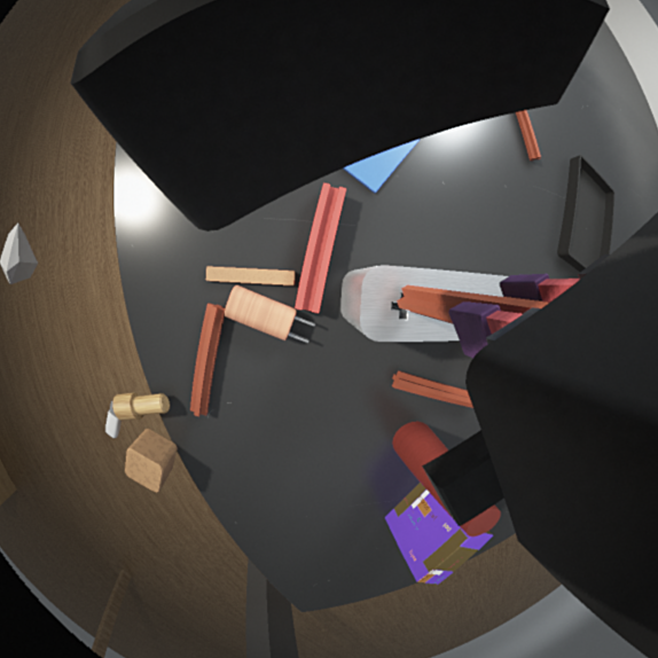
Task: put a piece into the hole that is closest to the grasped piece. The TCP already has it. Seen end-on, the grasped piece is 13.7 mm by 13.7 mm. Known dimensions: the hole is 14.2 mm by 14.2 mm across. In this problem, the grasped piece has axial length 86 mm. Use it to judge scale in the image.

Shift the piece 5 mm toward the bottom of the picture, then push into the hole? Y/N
No. Swing the piece's tail end 7 degrees nearer to the camera, pivoting on its tip. Twist it 27 degrees clockwise, as seen from its tail end. Then make that move, and slide it straight in.
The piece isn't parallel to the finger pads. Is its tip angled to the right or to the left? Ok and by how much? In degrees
7 degrees left
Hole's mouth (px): [403, 306]
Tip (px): [408, 298]
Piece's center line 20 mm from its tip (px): [429, 302]
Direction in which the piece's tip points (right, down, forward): [-0.39, -0.07, 0.92]
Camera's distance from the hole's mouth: 15.6 cm
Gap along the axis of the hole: 5 mm
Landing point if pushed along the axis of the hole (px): [405, 297]
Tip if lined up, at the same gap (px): [407, 307]
